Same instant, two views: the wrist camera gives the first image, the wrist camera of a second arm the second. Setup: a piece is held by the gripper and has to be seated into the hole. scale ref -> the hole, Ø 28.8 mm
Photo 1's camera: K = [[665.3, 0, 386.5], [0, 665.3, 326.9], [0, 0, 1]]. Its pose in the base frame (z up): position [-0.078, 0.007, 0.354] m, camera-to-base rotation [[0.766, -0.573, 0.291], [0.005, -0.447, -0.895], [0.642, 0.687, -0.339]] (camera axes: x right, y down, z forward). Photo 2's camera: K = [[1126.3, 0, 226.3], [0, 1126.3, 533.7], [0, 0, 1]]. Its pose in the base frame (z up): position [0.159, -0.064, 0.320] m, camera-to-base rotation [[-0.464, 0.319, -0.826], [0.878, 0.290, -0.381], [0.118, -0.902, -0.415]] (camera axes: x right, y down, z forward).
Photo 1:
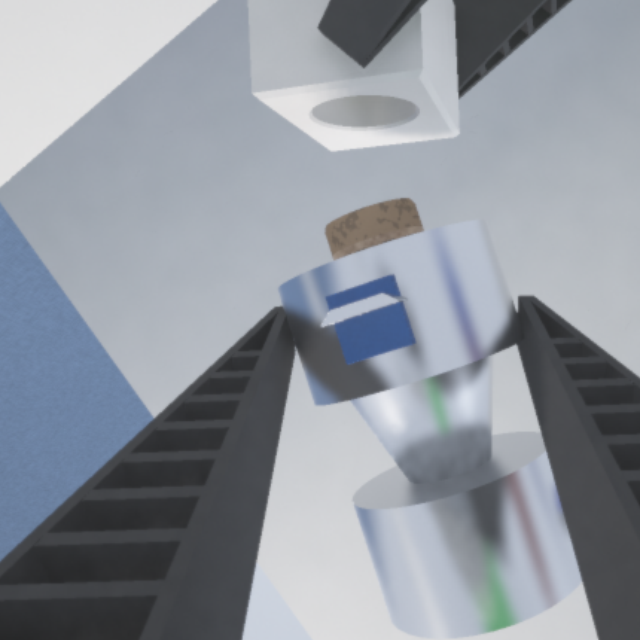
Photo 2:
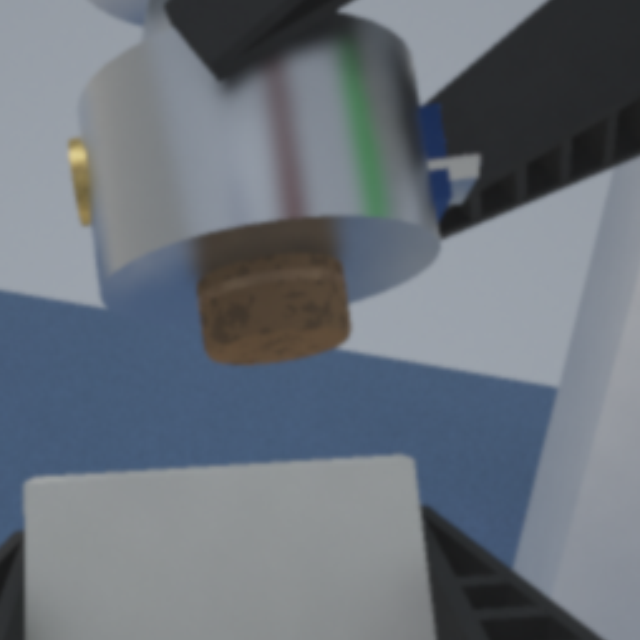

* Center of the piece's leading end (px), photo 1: (368, 214)
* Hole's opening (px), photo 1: (364, 114)
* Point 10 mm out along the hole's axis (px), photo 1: (366, 150)
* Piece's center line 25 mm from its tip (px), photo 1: (397, 303)
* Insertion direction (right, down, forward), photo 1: [-0.04, -1.00, 0.00]
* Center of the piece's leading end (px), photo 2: (278, 347)
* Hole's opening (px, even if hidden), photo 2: (255, 510)
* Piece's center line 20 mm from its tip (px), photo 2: (263, 232)
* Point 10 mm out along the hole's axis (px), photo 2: (251, 453)
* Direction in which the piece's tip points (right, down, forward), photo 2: [0.13, 0.99, -0.07]
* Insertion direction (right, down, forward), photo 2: [0.06, 0.95, -0.32]
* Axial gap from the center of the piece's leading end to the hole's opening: 28.4 mm
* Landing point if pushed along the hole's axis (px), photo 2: (291, 504)
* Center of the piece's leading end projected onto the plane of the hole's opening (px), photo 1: (364, 107)
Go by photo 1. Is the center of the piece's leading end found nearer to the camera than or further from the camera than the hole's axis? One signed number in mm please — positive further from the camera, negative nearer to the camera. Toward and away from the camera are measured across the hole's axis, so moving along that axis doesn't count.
-6.1
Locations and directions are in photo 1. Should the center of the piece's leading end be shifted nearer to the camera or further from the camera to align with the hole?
Further
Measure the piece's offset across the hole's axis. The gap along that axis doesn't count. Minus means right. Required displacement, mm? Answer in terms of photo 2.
5.9 mm
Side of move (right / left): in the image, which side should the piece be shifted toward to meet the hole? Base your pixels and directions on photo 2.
Left
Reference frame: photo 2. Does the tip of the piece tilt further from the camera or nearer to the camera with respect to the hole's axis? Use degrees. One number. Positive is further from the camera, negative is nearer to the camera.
15
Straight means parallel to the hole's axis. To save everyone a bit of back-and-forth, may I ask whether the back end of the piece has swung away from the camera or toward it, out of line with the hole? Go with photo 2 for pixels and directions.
Toward
